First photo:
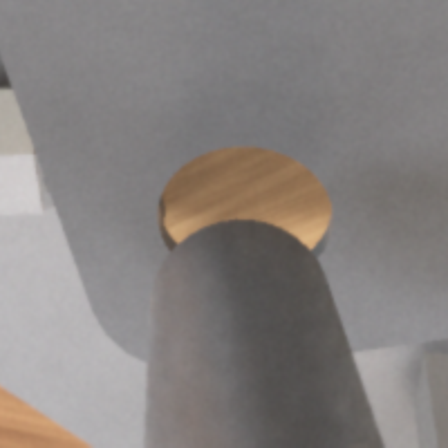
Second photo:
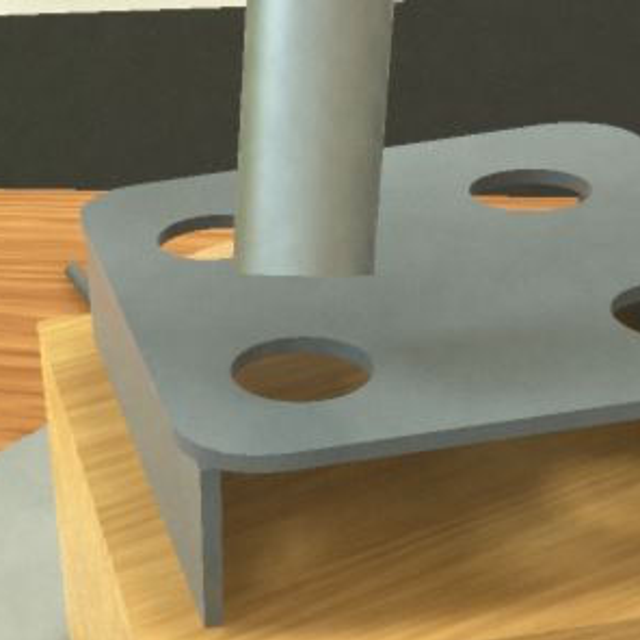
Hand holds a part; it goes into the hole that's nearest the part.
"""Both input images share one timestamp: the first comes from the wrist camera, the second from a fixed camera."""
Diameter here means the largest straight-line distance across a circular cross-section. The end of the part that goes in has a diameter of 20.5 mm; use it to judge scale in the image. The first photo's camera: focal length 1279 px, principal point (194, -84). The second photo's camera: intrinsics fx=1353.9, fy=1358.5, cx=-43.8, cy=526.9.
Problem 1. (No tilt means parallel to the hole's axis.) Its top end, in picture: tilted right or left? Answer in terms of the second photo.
right
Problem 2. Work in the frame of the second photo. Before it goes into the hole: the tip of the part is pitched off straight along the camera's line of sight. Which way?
Toward the lens
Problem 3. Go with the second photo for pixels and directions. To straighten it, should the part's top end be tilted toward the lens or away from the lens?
Toward the lens, 22 degrees.
